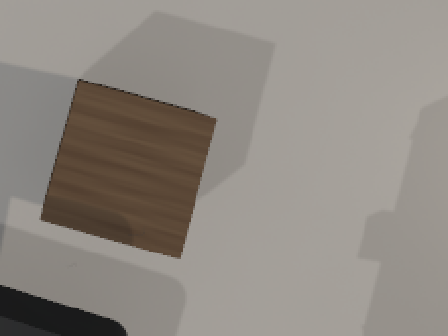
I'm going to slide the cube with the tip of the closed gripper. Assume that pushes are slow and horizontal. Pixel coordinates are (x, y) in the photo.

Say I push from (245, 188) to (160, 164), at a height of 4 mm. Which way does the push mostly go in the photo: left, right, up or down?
left

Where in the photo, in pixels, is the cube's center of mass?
(124, 160)

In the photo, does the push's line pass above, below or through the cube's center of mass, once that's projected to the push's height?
Through it

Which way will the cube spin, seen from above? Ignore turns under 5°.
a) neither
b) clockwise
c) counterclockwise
a
